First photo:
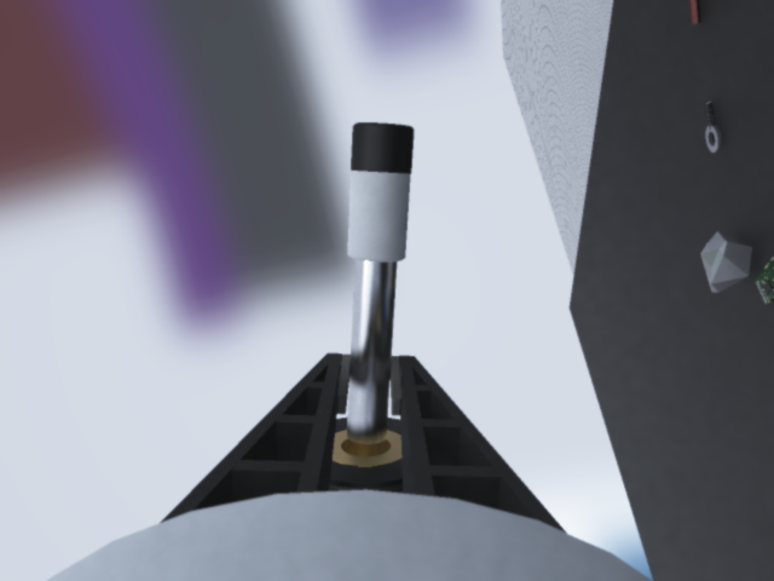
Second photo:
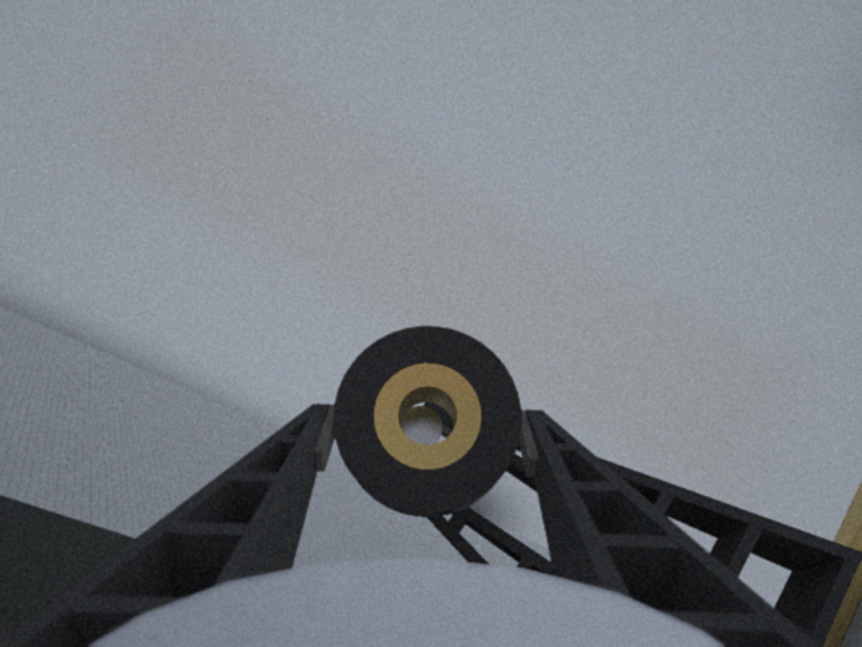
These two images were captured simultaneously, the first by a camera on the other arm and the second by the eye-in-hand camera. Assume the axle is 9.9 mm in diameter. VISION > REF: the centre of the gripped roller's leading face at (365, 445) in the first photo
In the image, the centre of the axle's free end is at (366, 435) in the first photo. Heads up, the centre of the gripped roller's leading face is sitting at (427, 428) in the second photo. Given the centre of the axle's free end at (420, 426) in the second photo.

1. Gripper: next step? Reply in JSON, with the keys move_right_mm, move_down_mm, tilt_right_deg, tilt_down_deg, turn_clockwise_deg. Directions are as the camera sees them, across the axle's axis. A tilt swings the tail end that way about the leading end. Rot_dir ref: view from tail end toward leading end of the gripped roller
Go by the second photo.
{"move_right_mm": -1.4, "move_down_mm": -0.9, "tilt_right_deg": 2, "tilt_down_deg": -2, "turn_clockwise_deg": 0}
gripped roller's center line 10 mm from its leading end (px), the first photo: (365, 483)
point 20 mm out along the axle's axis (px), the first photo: (362, 510)
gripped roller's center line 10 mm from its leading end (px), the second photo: (427, 420)
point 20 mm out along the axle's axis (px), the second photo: (424, 404)
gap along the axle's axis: 2 mm
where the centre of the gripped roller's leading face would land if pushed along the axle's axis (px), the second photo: (426, 430)
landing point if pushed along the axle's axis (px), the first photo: (366, 438)
